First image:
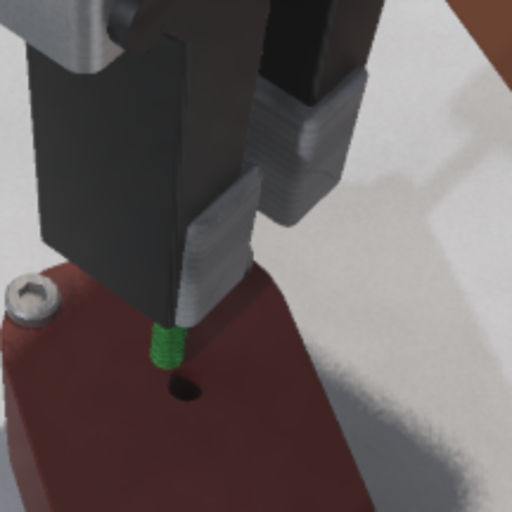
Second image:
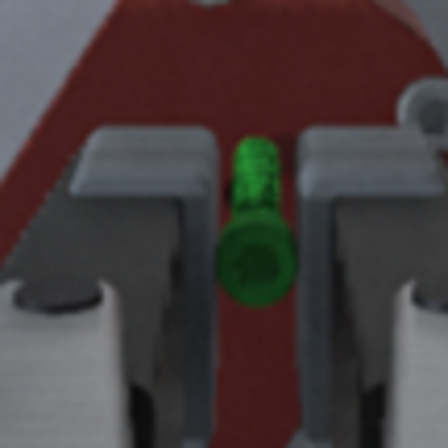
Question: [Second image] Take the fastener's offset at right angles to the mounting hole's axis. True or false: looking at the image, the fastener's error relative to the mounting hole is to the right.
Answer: True
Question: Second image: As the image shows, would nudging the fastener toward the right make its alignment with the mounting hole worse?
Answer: Yes
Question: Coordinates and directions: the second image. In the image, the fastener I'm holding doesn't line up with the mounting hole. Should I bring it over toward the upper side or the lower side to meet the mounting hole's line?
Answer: lower
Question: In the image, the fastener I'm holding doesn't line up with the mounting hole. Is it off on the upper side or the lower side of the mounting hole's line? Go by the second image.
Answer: upper
